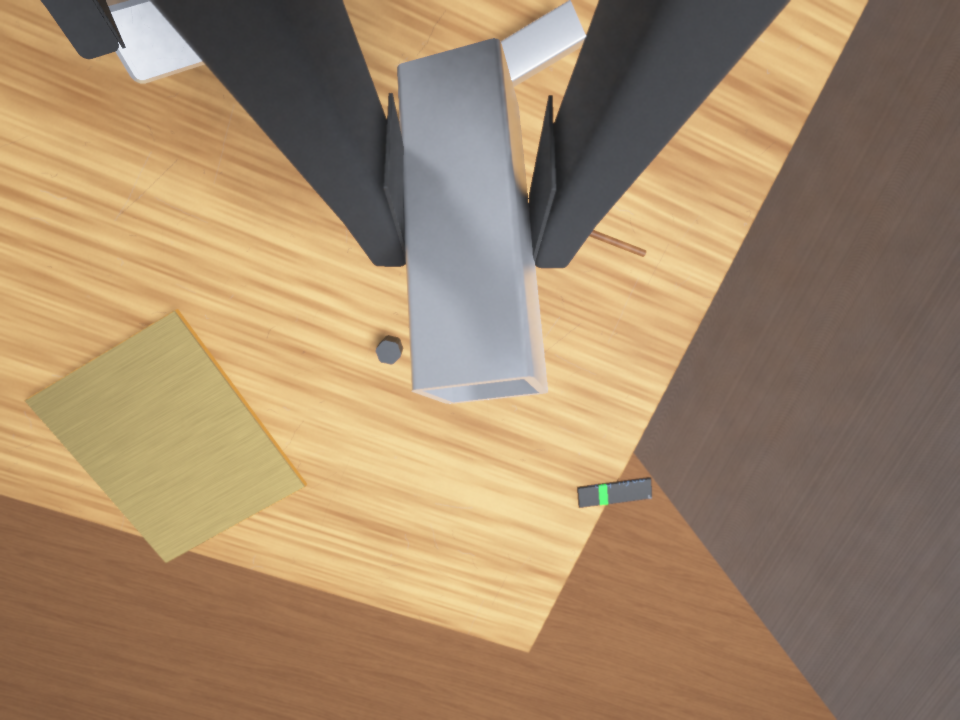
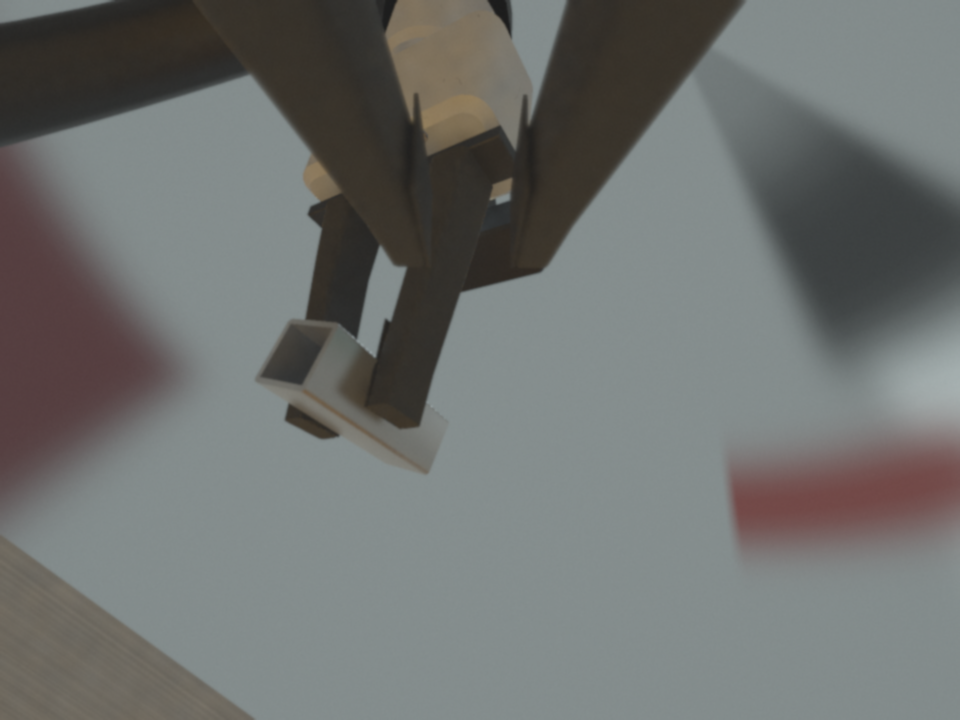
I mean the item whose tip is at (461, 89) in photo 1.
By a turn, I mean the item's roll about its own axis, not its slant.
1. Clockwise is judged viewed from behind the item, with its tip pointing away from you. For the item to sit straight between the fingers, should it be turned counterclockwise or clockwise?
clockwise
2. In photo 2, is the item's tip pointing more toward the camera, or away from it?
toward
